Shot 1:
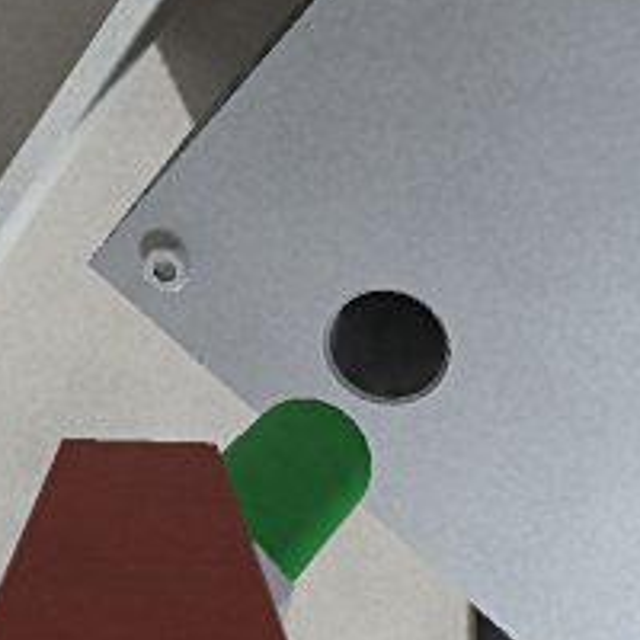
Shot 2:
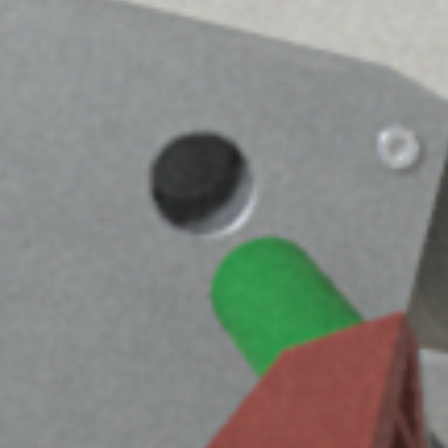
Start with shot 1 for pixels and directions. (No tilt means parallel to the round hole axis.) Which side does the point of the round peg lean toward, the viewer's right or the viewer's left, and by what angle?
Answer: The viewer's right, 8°
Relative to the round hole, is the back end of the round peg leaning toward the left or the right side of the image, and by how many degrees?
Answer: Toward the left side, 8 degrees
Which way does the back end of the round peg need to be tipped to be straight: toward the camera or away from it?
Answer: The back end needs to be tipped away from the camera.
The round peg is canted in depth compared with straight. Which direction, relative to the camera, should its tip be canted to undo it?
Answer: Toward the camera
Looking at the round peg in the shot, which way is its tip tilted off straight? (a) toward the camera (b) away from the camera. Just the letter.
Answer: b
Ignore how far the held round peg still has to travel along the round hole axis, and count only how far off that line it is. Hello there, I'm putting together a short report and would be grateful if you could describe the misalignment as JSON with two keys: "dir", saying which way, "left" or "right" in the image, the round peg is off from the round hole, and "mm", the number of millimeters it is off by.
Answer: {"dir": "left", "mm": 2}
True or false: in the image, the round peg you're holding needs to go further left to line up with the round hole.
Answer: False
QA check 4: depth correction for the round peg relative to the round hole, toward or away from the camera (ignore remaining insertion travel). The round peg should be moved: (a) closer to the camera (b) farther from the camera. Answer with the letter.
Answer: b
